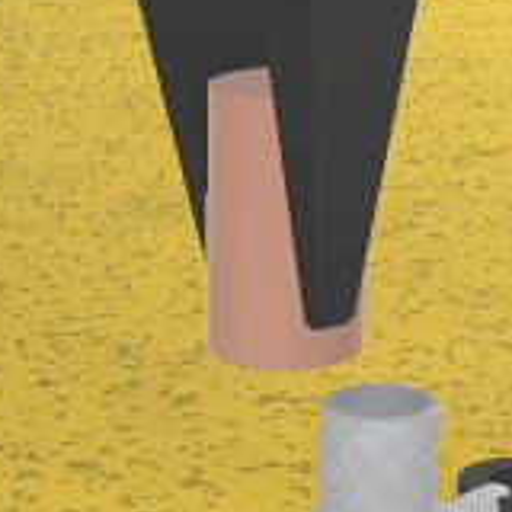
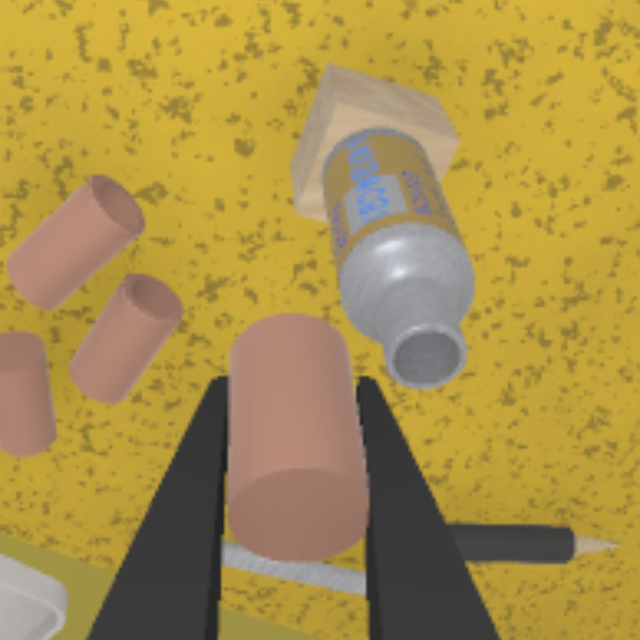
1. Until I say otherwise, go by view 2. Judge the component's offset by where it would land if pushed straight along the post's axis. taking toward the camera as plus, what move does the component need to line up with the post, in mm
-4.5 mm

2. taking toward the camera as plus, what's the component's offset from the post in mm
+4.5 mm

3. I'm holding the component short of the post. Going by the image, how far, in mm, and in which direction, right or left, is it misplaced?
20.7 mm, left

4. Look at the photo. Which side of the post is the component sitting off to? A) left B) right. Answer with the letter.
A
